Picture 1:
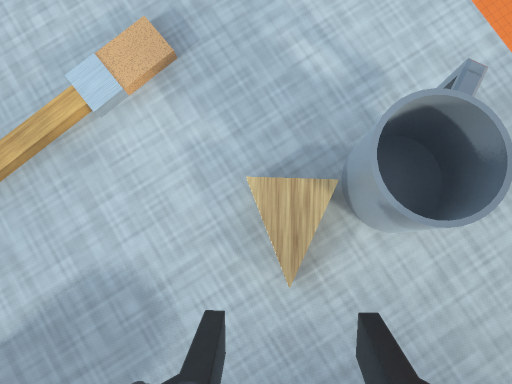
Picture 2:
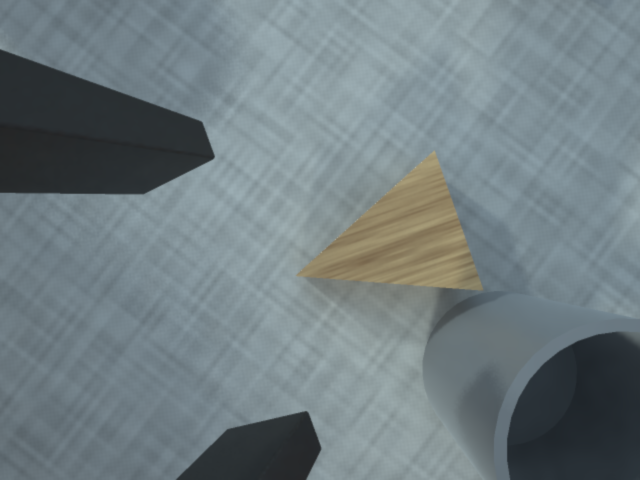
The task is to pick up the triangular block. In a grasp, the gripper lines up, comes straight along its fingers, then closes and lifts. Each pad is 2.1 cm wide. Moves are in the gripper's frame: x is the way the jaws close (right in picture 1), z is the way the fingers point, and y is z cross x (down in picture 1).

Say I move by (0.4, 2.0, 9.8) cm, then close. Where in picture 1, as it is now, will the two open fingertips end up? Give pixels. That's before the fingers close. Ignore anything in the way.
(247, 278) and (330, 279)

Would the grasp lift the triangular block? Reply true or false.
true

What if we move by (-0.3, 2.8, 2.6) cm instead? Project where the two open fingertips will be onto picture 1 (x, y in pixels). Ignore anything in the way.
(225, 353) and (336, 355)

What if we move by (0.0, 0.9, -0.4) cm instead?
(225, 357) and (358, 360)

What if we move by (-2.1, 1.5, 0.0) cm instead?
(177, 362) and (305, 365)

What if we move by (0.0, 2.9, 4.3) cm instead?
(234, 337) and (336, 339)
